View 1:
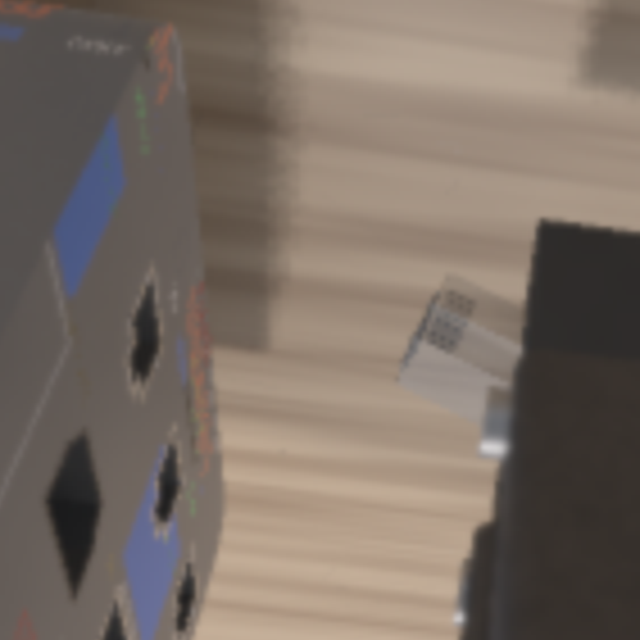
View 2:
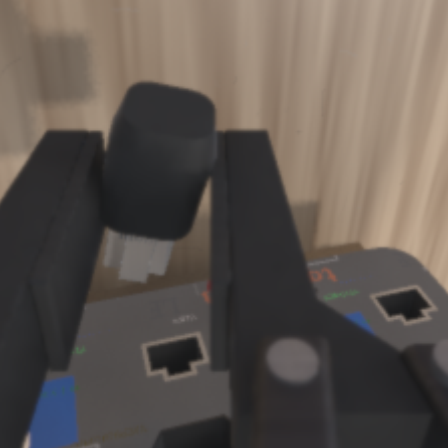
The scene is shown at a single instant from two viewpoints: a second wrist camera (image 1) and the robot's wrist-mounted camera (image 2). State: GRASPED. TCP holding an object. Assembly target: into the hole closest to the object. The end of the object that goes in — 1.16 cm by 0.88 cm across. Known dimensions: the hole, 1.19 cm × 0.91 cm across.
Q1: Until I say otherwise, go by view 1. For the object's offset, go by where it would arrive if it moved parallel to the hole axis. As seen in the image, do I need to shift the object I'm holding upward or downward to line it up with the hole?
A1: downward

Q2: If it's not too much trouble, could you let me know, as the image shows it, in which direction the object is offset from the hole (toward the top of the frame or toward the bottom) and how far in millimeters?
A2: Toward the top of the frame, 4.4 mm

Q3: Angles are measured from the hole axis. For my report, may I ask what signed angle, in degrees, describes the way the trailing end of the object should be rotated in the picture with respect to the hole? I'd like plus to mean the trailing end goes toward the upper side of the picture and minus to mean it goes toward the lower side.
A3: +18.6°

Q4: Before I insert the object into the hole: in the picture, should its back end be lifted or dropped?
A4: Lifted

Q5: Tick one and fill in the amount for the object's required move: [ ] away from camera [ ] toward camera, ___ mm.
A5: Away from camera, 4.9 mm

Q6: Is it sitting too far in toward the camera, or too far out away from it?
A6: Too far in toward the camera
